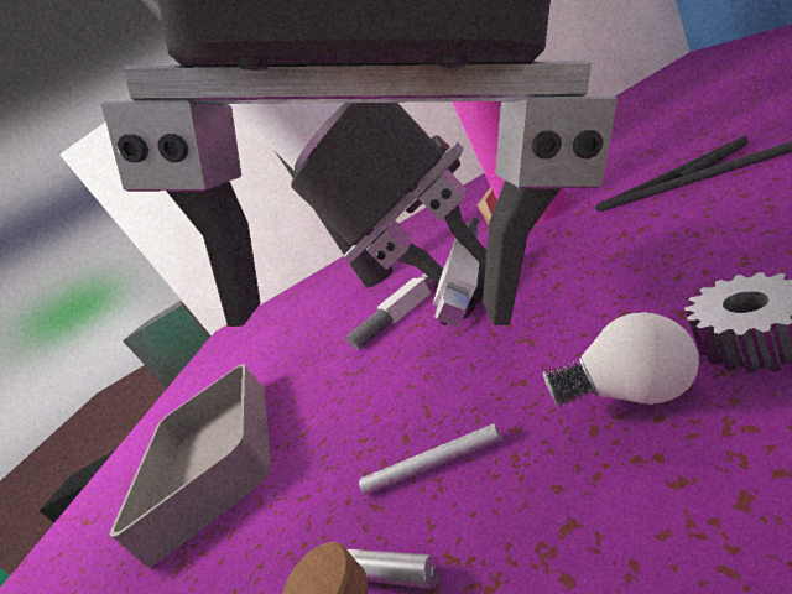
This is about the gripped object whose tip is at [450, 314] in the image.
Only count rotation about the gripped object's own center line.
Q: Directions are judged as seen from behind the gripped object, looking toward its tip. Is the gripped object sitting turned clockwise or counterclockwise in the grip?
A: Clockwise
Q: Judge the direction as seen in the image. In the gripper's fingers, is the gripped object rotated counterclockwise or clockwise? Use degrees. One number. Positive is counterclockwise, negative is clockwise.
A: +25
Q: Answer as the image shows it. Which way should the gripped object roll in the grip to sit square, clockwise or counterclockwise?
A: Clockwise
